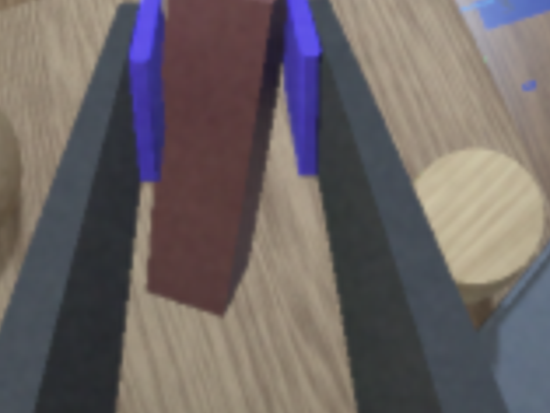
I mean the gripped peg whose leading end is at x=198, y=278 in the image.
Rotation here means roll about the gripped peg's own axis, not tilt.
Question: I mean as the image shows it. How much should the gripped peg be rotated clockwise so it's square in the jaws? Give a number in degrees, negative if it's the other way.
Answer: -19.6
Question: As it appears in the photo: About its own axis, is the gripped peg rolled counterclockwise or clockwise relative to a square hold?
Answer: Clockwise
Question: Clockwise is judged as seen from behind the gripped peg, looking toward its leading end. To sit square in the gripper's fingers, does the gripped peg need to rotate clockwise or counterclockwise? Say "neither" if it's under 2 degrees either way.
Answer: Counterclockwise
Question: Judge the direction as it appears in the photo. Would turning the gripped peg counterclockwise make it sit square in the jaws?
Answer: Yes
